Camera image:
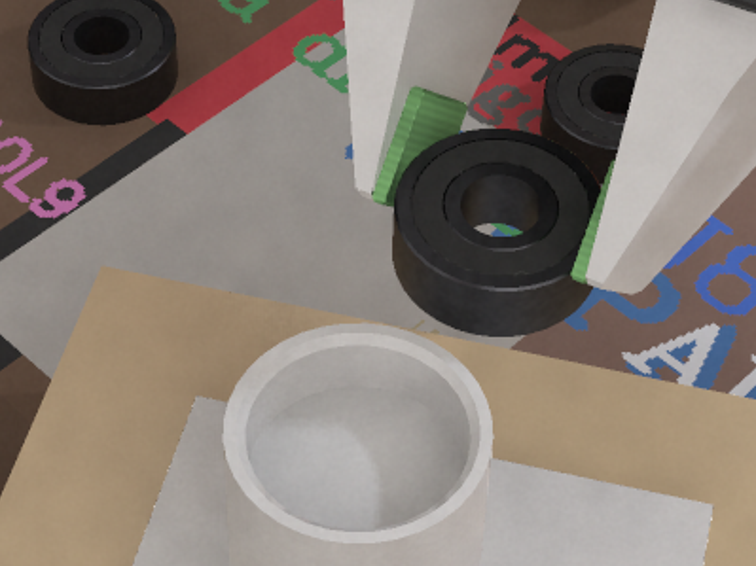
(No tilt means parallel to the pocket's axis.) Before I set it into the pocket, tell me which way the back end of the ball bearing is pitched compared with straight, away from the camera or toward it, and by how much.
Toward the camera by 2°

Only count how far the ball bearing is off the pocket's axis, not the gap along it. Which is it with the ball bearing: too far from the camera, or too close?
Too far from the camera, 28 mm.

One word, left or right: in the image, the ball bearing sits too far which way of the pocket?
right

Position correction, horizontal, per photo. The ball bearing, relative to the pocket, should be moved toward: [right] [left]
Left
